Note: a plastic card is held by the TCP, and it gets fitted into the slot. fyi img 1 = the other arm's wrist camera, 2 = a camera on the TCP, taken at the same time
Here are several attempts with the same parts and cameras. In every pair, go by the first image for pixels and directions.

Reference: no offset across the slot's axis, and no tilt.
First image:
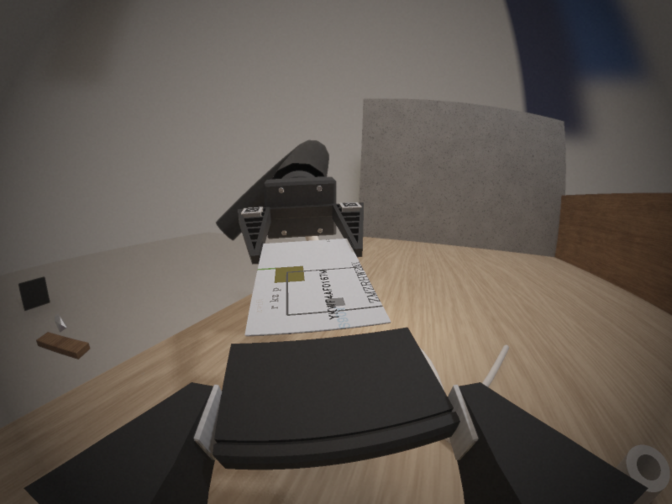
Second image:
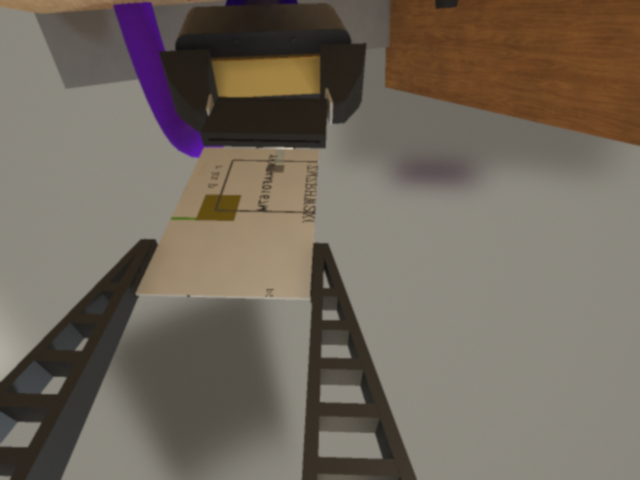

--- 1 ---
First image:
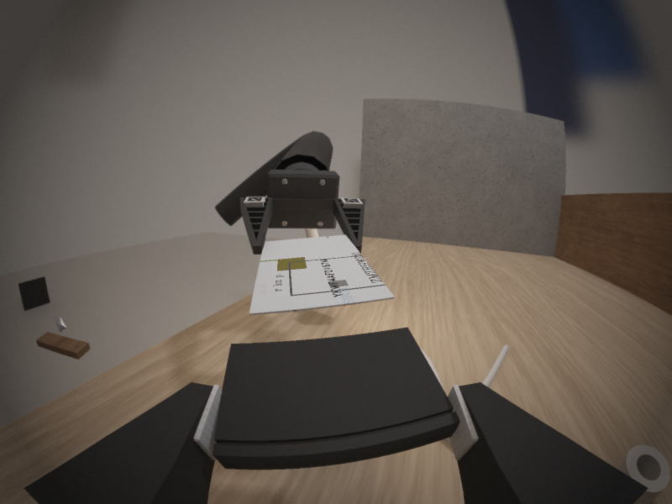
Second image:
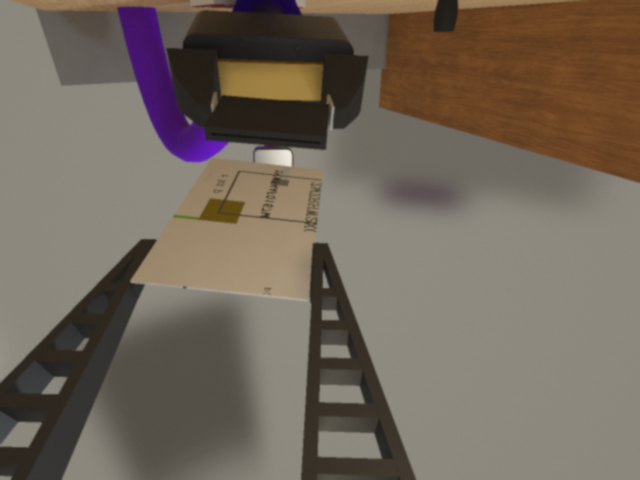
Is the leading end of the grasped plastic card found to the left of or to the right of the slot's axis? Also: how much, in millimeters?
right, 3.3 mm
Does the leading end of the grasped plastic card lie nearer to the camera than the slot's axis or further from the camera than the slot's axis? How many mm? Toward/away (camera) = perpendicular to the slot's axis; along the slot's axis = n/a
nearer, 6.7 mm
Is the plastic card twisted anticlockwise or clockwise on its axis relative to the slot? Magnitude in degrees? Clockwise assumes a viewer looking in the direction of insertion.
clockwise, 0.9 deg
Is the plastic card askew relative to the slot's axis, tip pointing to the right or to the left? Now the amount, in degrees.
right, 2.0 deg
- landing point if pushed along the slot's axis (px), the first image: (328, 329)
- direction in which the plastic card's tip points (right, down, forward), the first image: [0.18, 0.33, -0.93]

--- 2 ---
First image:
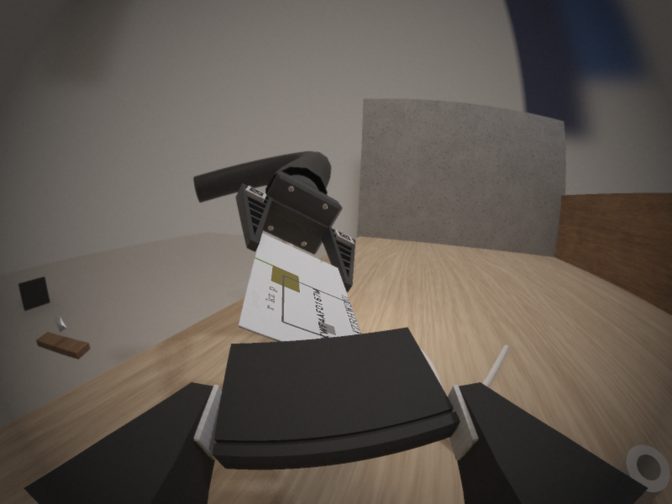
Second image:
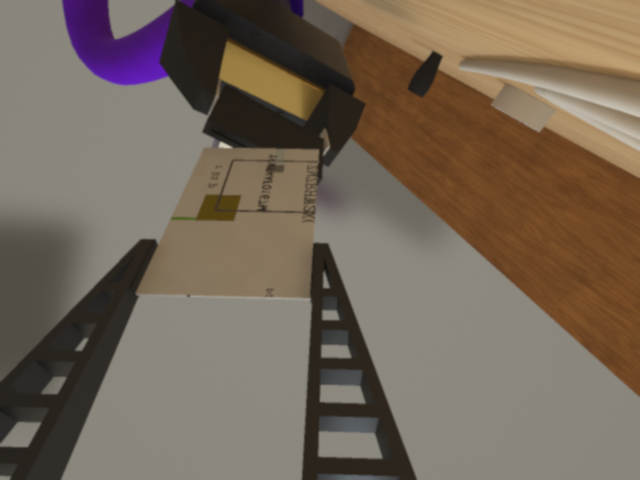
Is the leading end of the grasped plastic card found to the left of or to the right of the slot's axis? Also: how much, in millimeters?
left, 3.6 mm
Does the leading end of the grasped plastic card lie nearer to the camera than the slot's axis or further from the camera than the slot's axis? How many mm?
further, 3.9 mm
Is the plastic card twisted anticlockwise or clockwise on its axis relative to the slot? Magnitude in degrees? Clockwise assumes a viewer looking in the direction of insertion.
anticlockwise, 30.7 deg
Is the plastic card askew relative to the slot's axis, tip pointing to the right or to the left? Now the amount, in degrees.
0.0 deg
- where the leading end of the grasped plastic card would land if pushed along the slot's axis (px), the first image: (312, 355)
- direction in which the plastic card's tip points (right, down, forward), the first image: [0.16, 0.41, -0.90]

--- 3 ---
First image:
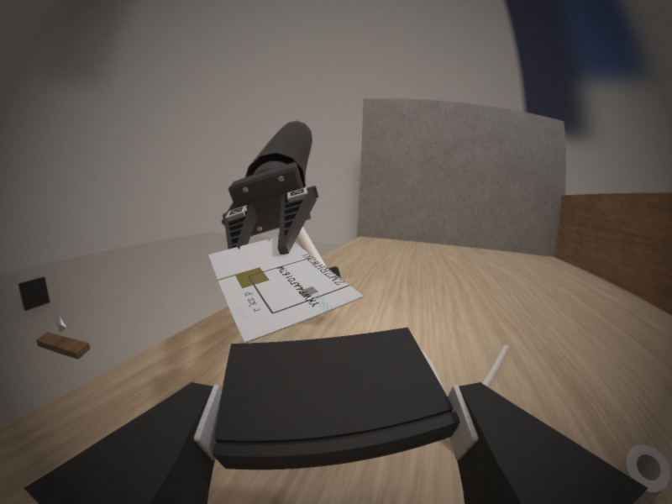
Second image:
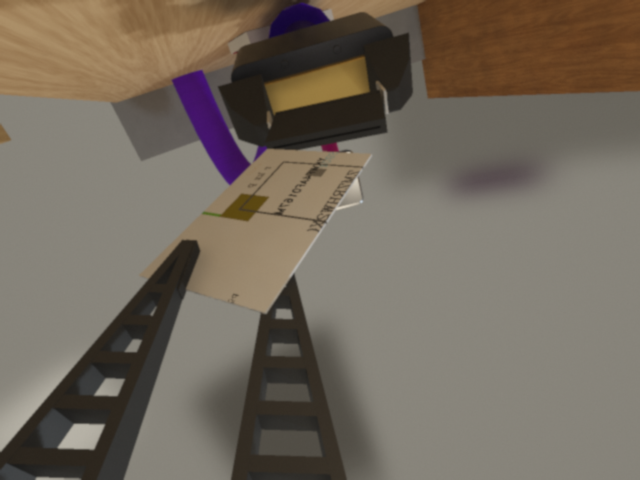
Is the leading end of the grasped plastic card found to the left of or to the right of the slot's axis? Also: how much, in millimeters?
left, 3.1 mm
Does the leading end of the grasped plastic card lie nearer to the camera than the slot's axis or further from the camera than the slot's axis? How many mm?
further, 2.1 mm
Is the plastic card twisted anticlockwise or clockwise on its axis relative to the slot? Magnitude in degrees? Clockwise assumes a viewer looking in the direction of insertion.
clockwise, 1.3 deg
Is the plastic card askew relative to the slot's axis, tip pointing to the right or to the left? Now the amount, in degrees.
right, 23.8 deg
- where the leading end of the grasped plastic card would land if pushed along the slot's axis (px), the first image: (313, 351)
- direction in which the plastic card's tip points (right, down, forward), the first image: [0.55, 0.36, -0.76]
